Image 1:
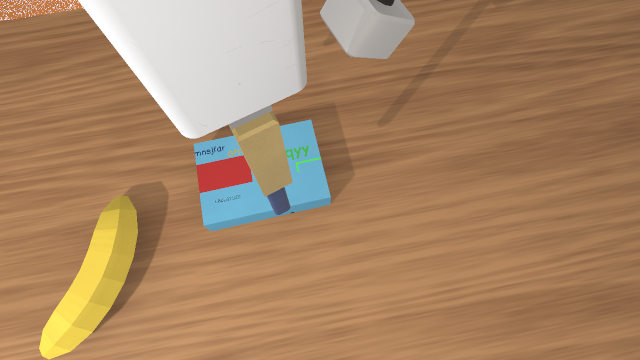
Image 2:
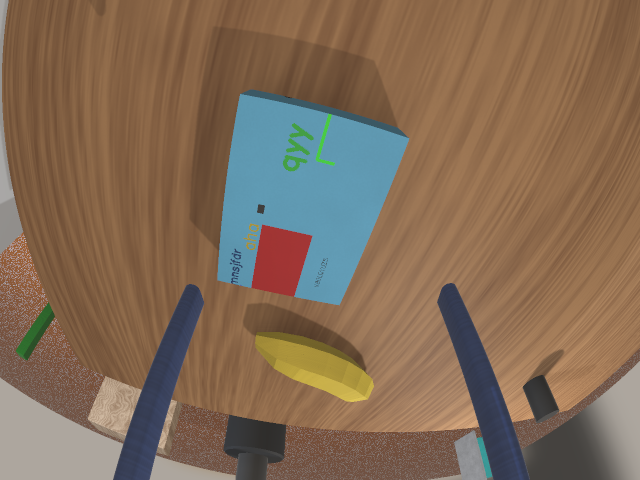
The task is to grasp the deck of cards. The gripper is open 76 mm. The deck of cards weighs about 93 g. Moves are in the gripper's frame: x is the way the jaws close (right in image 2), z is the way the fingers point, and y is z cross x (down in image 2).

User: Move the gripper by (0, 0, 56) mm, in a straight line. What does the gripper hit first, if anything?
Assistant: The deck of cards

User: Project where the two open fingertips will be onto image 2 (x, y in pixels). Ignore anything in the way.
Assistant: (239, 211) and (401, 210)

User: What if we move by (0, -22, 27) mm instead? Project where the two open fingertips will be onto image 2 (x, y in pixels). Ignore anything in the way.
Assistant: (213, 195) and (427, 194)

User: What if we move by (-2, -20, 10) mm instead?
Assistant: (193, 224) and (437, 223)

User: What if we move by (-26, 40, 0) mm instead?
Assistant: (174, 357) and (351, 365)

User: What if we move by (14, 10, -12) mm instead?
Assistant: (241, 346) and (477, 338)
